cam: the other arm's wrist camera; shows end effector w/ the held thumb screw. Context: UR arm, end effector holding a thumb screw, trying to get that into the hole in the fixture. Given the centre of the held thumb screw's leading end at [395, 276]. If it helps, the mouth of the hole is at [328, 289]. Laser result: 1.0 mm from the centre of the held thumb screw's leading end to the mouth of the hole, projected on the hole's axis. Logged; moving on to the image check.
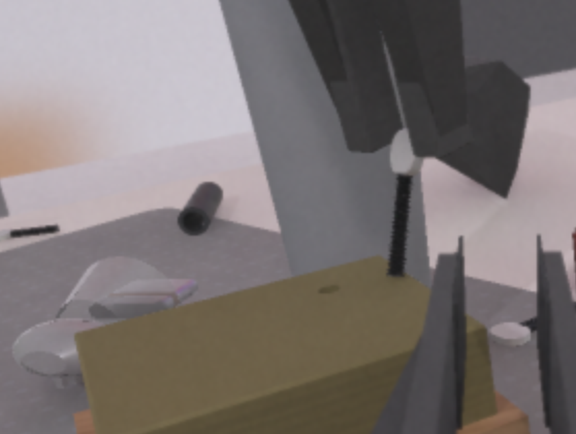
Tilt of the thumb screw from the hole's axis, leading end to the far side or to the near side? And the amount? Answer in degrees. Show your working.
If it were straight, the thumb screw would be seen about 71° from end-on
It's seen about 85° from end-on
Its back end leans 85 - 71 = 14° to the far side, so its leading end points to the near side
So: 14° to the near side
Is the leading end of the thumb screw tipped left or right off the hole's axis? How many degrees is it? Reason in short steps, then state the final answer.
Leading end at [395, 276]
20 mm back along its center line: [404, 177]
If it were straight, that would be at [379, 180]
The difference has a component of 26.1 px right
At about 5.08 px/mm, that's 26.1 / 5.08 = 5.1 mm
Its back end leans asin(5.1 / 20) = 15° that way, so its leading end points left
So: 15° left
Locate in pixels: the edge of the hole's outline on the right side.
[340, 287]
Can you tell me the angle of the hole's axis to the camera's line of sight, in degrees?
71
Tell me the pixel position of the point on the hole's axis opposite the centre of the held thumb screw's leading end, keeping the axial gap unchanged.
[328, 285]
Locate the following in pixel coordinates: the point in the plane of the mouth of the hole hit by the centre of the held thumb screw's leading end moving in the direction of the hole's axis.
[396, 280]
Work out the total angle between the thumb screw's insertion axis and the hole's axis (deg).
20
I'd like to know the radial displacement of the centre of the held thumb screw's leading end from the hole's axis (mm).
13.6
